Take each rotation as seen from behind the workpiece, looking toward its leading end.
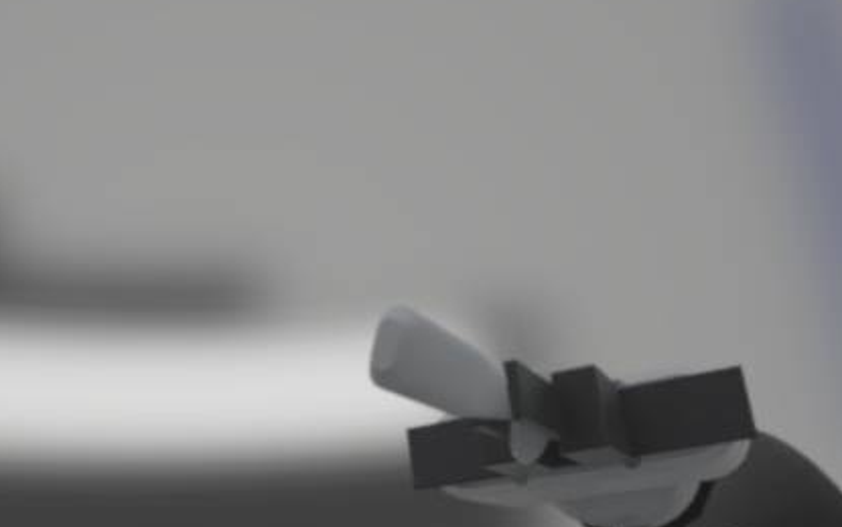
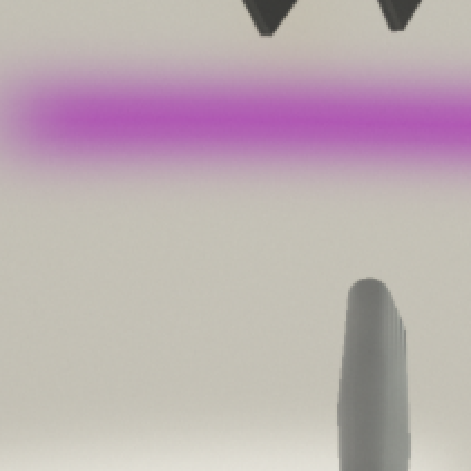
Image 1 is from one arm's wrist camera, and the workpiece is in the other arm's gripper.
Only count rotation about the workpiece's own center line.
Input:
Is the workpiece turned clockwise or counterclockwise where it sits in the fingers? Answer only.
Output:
counterclockwise

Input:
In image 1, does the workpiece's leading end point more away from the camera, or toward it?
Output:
toward
